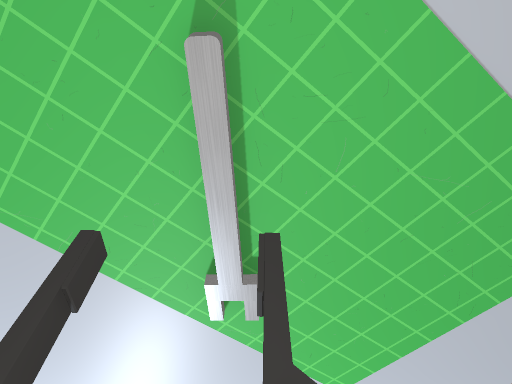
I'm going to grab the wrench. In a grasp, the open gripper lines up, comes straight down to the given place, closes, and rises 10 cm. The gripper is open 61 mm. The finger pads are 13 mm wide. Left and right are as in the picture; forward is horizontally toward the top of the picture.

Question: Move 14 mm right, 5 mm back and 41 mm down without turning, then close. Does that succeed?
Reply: Yes.

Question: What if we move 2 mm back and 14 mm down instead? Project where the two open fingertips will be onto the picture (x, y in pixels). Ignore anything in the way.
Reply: (118, 224) and (259, 226)

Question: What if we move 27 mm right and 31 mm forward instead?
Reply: (161, 176) and (338, 178)

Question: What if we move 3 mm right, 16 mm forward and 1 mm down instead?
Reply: (102, 208) and (266, 210)

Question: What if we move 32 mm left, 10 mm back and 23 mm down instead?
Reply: (58, 224) and (189, 226)

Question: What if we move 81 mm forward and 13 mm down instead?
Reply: (60, 12) and (261, 12)

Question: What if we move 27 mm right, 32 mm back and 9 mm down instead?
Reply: (186, 283) and (318, 285)
